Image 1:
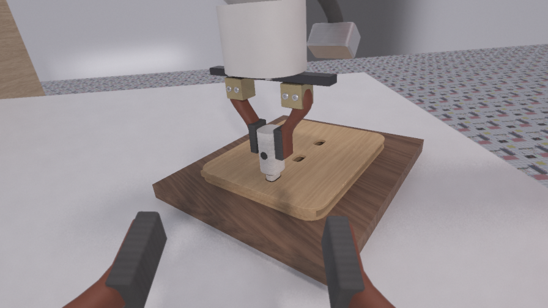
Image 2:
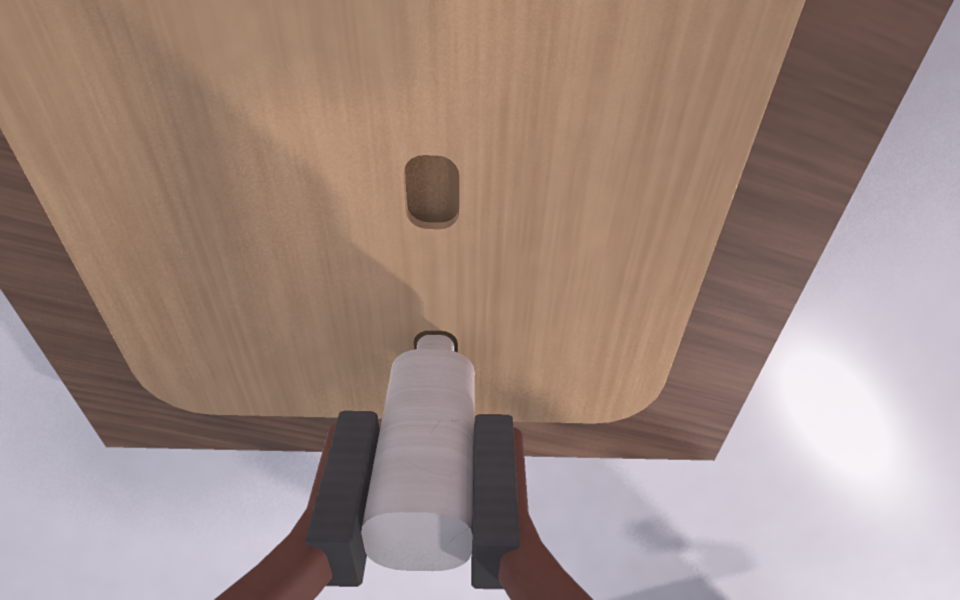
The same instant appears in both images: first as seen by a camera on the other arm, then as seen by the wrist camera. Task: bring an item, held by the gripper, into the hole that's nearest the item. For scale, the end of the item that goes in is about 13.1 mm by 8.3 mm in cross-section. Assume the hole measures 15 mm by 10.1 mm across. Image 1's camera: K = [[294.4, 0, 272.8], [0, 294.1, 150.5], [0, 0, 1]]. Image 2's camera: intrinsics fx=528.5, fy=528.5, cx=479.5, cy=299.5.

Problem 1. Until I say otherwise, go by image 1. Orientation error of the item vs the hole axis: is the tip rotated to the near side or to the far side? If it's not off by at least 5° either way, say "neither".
neither
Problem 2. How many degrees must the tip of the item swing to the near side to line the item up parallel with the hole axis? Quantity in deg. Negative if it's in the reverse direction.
0
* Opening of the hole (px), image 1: (273, 177)
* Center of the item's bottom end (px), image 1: (273, 177)
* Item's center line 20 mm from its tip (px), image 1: (271, 156)
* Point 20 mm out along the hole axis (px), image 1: (271, 156)
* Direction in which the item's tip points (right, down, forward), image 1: [0.07, 0.90, 0.44]
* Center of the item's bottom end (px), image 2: (436, 354)
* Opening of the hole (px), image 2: (436, 354)
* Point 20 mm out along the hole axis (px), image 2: (429, 423)
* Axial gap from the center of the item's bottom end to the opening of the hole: 0.2 mm
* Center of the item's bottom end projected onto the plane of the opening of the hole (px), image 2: (436, 354)
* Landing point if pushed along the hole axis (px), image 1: (273, 177)
